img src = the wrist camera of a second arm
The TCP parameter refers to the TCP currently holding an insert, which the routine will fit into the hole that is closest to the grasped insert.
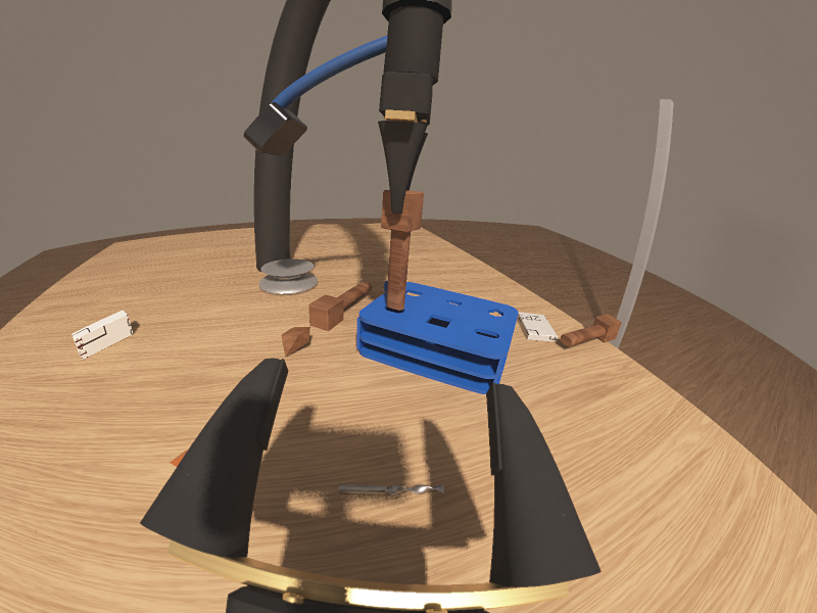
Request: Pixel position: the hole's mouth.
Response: [394, 308]
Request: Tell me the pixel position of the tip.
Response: [395, 306]
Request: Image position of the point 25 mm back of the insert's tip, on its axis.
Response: [397, 281]
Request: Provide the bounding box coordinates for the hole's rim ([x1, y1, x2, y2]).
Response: [384, 305, 404, 312]
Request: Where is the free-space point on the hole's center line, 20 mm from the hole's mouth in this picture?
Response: [396, 288]
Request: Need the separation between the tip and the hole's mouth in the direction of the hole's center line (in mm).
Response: 2
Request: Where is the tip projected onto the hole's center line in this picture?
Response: [394, 307]
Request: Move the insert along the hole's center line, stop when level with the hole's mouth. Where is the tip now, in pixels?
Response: [395, 308]
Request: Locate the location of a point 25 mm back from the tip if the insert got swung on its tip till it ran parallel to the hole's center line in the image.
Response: [397, 281]
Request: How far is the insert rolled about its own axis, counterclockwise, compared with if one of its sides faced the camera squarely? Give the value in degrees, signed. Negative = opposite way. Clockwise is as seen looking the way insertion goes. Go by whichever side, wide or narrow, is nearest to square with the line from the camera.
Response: -30
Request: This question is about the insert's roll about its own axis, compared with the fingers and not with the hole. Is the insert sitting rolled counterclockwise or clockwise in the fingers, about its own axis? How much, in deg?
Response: 25° clockwise
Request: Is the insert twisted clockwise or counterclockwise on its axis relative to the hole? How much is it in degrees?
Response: 6° clockwise
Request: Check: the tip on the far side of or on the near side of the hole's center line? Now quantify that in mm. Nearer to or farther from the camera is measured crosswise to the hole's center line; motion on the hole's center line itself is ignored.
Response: 1 mm to the far side
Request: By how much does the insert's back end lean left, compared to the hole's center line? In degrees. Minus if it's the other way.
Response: 0
